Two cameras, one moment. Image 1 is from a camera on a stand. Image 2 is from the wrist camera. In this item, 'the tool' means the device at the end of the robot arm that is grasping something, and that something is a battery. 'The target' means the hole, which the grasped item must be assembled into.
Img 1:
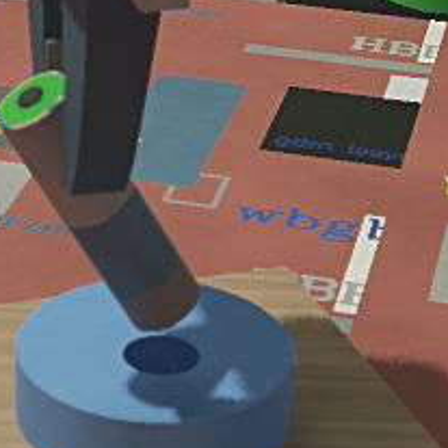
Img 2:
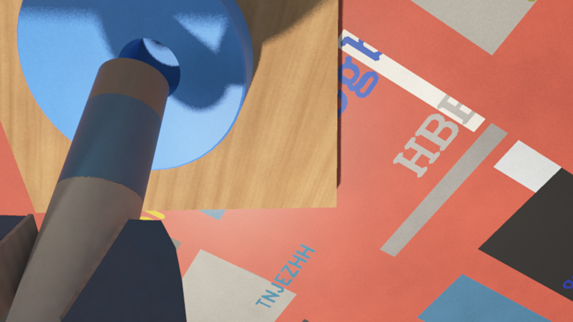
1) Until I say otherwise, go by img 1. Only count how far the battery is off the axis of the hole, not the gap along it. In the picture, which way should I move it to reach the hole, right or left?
left
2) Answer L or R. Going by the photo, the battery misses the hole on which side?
R
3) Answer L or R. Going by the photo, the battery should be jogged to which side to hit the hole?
L
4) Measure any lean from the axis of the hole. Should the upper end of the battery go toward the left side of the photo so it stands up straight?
No
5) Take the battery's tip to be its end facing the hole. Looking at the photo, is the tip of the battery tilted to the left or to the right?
To the right.
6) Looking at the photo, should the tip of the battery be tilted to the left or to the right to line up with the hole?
To the left.
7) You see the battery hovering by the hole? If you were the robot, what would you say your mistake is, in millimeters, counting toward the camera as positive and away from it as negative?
+0.8 mm
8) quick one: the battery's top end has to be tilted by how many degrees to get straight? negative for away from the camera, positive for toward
-12°
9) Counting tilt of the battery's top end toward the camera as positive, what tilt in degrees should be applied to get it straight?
-12°
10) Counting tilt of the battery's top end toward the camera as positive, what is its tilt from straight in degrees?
12°
